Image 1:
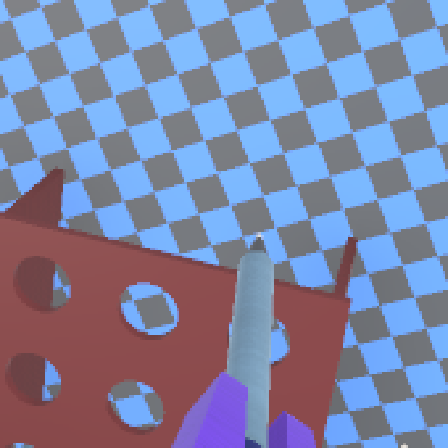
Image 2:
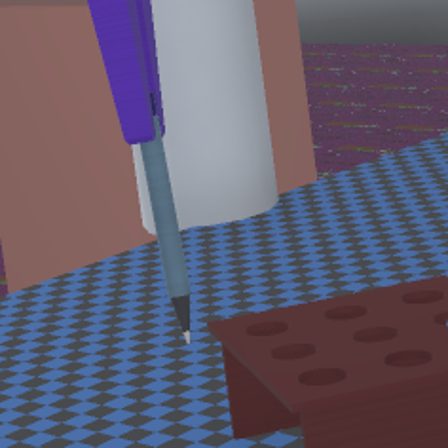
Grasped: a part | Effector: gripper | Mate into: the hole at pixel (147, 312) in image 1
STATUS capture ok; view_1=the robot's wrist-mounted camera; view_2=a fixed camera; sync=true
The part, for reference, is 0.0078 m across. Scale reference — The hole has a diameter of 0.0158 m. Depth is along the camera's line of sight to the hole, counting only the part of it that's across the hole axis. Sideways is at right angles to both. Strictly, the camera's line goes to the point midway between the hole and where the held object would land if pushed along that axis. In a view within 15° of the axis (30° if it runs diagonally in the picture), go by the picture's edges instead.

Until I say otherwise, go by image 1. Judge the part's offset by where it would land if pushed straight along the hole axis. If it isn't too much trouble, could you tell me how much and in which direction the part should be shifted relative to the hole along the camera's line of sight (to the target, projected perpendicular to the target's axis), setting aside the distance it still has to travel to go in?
35.2 mm away from the camera
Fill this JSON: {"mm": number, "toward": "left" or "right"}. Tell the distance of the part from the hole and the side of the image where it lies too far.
{"mm": 14.0, "toward": "right"}
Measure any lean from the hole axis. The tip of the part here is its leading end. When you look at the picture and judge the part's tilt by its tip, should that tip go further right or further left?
The tip should go further right.
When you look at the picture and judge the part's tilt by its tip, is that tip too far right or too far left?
The tip is too far left.
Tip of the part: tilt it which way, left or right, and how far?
9° to the right
